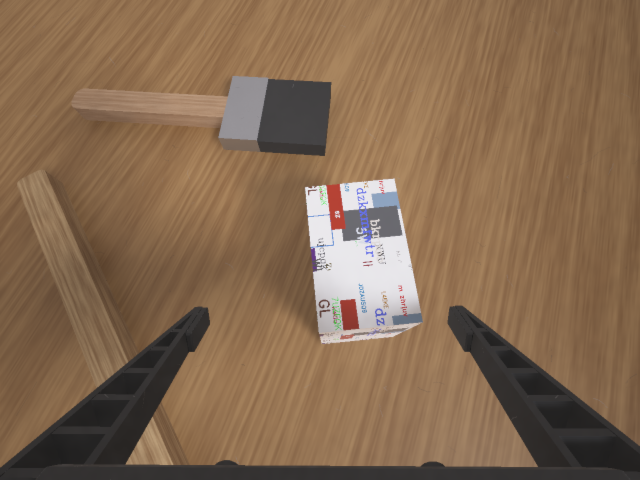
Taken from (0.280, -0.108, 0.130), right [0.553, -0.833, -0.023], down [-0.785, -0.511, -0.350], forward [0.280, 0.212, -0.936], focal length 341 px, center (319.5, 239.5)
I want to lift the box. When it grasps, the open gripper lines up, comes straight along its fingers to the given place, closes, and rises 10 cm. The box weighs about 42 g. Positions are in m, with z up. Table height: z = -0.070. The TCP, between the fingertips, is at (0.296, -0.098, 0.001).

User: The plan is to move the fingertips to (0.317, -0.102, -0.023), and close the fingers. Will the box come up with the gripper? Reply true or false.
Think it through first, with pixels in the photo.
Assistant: Open fingertips: (262, 288) and (459, 287)
Their height above the table: 0.047 m
Way in: clear.
The fingers overlap it by 0.027 m from their tips.
Width at the pads: 0.041 m
Once gripped, the pads press on it about 5° from head-on.
Weight: about 42 g
Center of mass: (353, 270)
The pads can hold that.
Answer: true
